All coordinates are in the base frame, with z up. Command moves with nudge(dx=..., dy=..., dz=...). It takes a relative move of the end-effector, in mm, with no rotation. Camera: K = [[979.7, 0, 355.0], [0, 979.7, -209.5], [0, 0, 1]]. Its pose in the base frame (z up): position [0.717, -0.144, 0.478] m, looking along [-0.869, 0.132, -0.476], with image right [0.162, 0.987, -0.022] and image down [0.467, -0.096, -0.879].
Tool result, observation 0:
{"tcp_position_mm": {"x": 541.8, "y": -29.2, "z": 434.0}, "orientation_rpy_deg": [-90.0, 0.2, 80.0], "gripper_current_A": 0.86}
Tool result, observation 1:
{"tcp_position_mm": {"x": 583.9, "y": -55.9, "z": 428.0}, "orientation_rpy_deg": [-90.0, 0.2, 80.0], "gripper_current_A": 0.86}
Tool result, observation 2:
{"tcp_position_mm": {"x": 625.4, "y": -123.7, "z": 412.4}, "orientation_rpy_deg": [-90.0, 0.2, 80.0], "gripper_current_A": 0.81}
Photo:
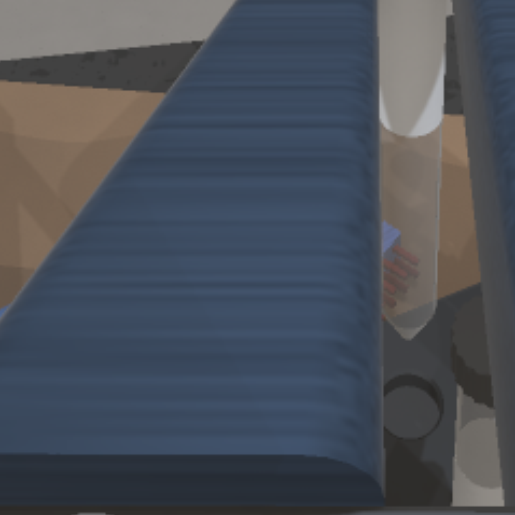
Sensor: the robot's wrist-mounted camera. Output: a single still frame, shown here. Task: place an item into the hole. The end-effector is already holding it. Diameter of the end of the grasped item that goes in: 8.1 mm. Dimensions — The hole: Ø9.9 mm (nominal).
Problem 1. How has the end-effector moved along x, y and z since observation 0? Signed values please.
{"x": 83.6, "y": -94.5, "z": -21.6}
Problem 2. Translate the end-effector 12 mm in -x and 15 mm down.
nudge(dx=-12.0, dy=0.0, dz=-15.0)
